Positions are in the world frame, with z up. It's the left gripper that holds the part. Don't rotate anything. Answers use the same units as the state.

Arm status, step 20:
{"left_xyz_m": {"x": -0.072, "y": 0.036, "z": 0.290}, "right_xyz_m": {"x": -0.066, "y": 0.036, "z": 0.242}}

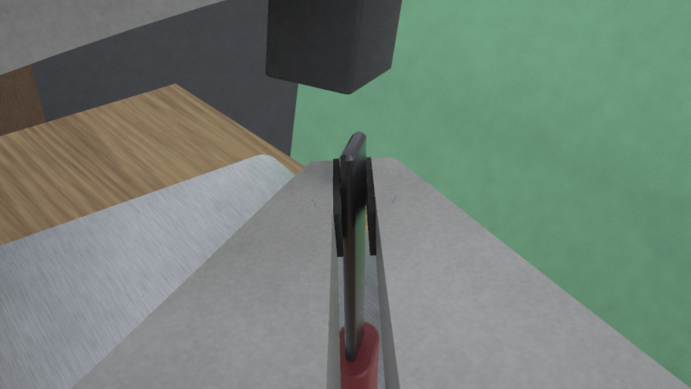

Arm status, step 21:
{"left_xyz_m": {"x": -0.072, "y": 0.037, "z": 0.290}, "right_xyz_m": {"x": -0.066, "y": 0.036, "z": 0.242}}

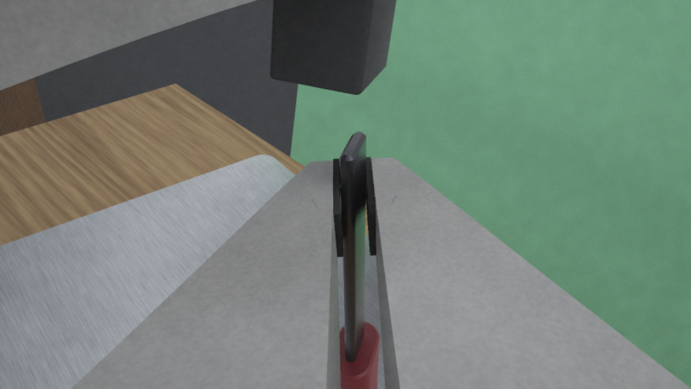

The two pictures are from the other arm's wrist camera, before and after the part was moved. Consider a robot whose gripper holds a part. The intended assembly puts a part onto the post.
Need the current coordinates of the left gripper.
{"x": -0.072, "y": 0.037, "z": 0.290}
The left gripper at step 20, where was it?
{"x": -0.072, "y": 0.036, "z": 0.290}
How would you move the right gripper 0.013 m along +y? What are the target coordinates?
{"x": -0.066, "y": 0.049, "z": 0.242}
